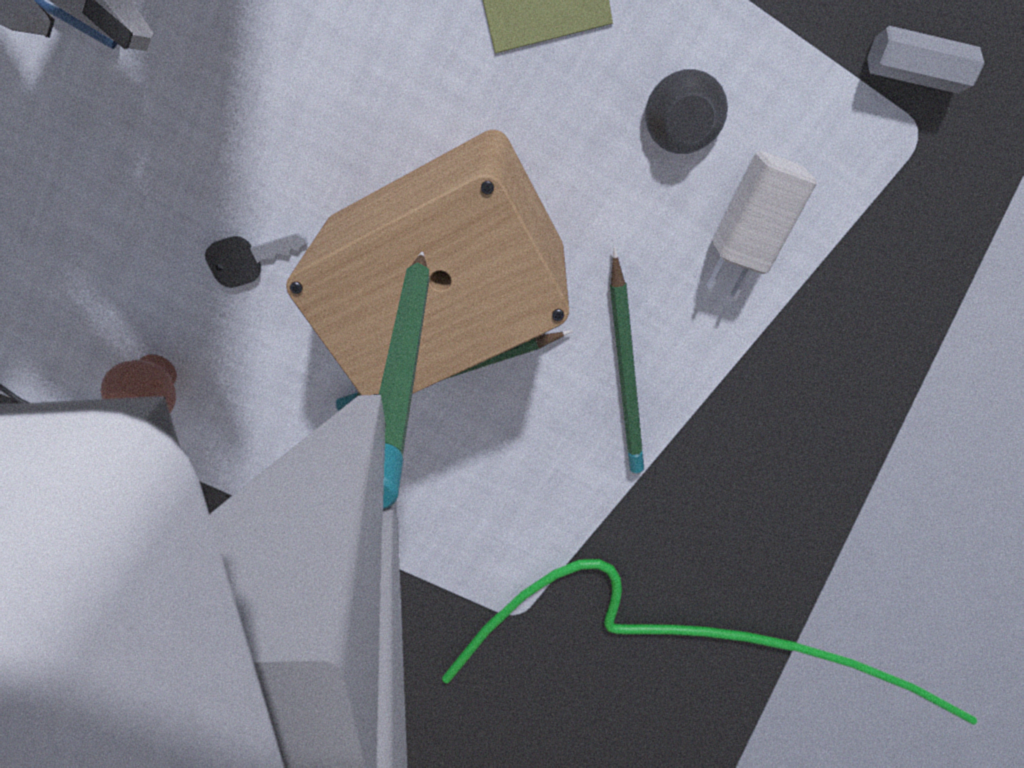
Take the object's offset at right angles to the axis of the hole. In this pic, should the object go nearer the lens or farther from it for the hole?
Farther
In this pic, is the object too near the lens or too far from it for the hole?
Too near
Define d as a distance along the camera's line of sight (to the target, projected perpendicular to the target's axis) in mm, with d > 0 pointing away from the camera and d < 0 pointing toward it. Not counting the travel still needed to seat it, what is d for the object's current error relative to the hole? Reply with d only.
-25.4
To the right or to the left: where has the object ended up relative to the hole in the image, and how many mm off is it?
To the left, 9.1 mm
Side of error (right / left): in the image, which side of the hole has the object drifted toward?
Left
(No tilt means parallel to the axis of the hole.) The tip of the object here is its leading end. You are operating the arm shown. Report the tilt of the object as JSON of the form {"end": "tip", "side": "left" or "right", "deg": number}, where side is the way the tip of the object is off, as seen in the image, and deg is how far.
{"end": "tip", "side": "left", "deg": 3}
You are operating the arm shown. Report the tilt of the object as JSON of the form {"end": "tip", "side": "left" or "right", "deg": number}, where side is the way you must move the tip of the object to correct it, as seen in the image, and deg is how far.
{"end": "tip", "side": "right", "deg": 3}
